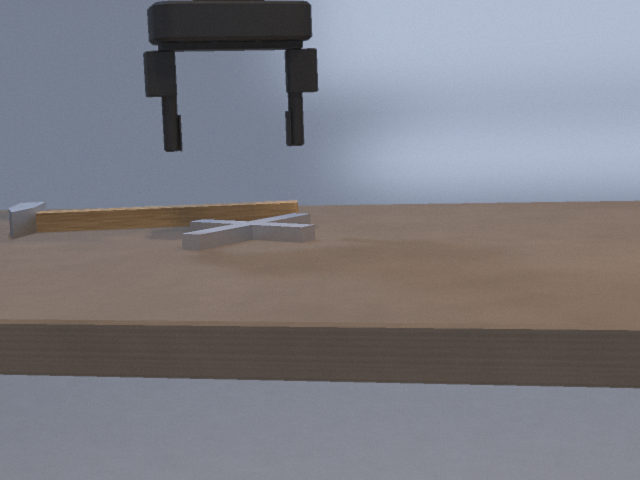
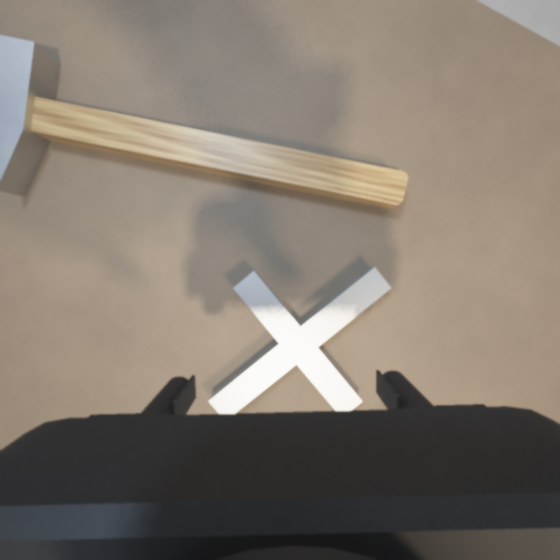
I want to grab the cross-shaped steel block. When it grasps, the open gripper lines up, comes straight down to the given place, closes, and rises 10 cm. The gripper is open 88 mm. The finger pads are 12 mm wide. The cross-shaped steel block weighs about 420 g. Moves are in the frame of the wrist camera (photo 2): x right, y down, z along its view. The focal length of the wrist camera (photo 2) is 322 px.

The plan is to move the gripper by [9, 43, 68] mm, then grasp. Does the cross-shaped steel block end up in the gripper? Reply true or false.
false

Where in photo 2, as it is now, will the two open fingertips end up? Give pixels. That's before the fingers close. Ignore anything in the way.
[234, 414] and [359, 411]

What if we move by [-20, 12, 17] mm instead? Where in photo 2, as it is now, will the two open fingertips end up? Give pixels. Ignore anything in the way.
[166, 397] and [329, 393]

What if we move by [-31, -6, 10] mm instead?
[141, 367] and [310, 362]
